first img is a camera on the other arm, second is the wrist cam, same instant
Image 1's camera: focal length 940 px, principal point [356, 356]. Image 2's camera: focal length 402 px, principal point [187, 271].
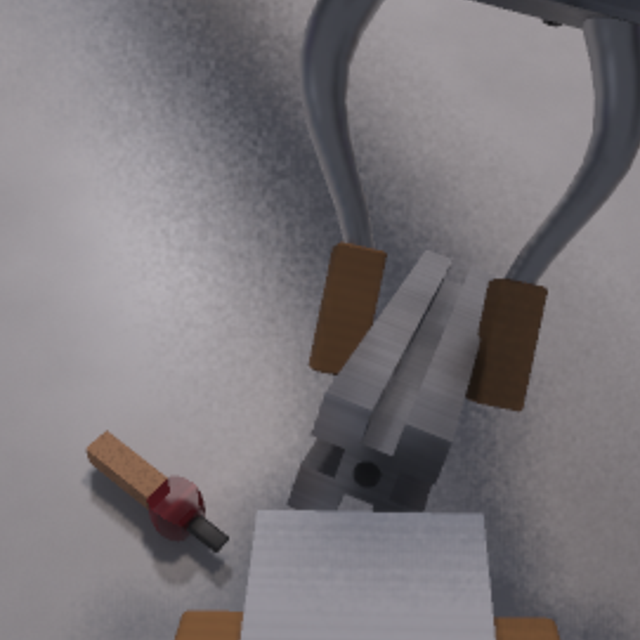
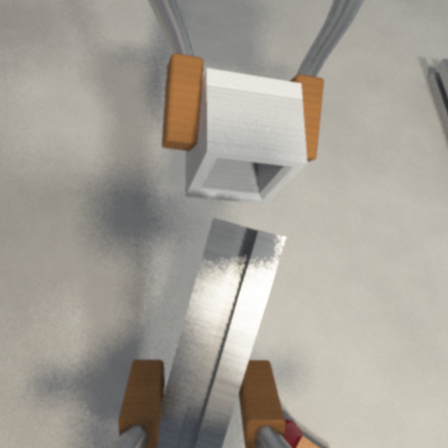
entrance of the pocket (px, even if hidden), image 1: [368, 578]
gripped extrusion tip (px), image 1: [366, 474]
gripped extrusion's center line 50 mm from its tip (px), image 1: [413, 373]
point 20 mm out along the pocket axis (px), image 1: [370, 470]
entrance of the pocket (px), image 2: [240, 181]
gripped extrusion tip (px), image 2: [247, 227]
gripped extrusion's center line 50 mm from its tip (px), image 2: [202, 385]
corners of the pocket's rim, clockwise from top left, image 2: [218, 160], [285, 168], [259, 198], [201, 192]
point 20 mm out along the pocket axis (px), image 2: [242, 242]
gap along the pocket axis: 16.4 mm
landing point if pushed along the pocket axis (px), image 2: [246, 176]
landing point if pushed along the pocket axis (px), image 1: [365, 565]

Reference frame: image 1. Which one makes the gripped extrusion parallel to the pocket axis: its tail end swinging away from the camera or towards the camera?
towards

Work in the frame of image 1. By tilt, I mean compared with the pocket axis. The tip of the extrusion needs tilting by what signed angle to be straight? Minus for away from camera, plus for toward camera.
-24°

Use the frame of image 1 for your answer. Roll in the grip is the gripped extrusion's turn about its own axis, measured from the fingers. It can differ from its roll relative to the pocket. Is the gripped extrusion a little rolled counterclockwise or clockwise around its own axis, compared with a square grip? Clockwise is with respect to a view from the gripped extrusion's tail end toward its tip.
counterclockwise

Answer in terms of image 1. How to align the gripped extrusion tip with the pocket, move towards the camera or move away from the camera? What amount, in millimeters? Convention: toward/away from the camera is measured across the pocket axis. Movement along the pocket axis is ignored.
away, 3.1 mm

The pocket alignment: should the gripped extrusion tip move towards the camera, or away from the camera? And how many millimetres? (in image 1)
away, 3.1 mm

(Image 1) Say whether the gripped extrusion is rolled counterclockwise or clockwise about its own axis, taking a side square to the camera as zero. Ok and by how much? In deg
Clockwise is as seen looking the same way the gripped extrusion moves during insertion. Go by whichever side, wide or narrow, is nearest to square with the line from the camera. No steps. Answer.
clockwise, 4 deg

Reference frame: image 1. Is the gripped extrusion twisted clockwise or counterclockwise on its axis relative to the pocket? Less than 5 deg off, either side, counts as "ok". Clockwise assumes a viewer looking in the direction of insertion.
counterclockwise

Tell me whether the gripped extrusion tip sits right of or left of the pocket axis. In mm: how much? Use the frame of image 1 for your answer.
left, 0.6 mm

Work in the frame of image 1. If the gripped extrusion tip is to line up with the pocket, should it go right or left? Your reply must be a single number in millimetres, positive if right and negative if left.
+0.6
